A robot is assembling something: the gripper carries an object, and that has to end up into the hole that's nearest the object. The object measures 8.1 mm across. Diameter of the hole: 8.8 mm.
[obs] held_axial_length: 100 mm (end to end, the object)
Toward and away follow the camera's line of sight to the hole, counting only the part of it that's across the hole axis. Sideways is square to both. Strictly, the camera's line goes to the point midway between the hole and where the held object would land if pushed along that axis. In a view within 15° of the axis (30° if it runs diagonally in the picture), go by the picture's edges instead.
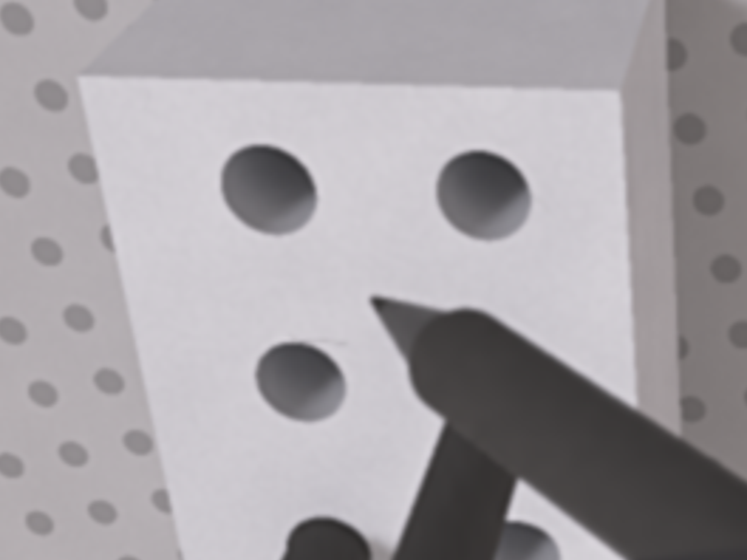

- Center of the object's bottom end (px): [373, 300]
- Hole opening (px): [483, 196]
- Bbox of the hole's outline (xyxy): [435, 150, 531, 241]
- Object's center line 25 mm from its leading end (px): [511, 397]
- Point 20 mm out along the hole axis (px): [443, 288]
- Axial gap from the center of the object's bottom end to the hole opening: 30.3 mm
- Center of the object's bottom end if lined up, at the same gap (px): [420, 343]
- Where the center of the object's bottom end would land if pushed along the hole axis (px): [444, 157]
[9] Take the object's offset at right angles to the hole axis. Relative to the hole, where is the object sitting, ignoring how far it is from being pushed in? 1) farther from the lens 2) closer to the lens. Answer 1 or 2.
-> 2
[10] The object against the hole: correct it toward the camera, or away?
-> away
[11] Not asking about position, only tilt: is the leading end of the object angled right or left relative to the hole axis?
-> Left
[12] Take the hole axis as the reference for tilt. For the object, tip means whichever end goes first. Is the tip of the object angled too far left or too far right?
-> Too far left
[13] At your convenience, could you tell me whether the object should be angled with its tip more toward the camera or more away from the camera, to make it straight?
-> Toward
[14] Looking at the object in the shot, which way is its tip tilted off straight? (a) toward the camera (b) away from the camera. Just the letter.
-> b
